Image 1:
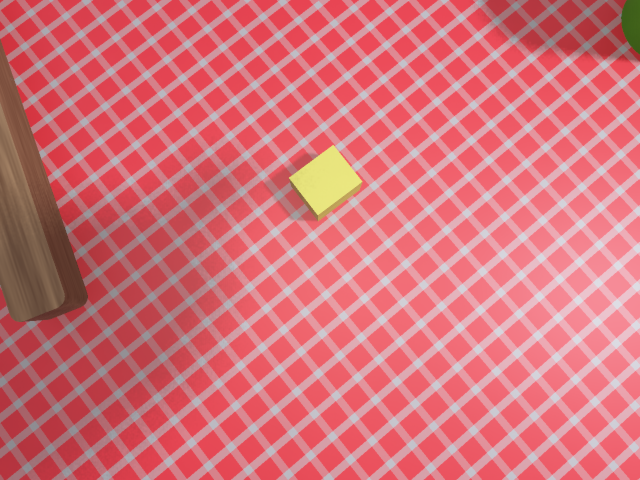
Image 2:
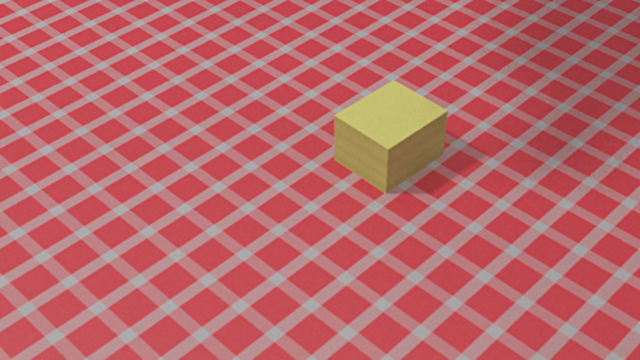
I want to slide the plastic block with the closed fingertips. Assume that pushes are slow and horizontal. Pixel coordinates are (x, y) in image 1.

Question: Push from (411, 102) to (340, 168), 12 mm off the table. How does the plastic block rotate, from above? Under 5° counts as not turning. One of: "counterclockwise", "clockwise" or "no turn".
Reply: no turn
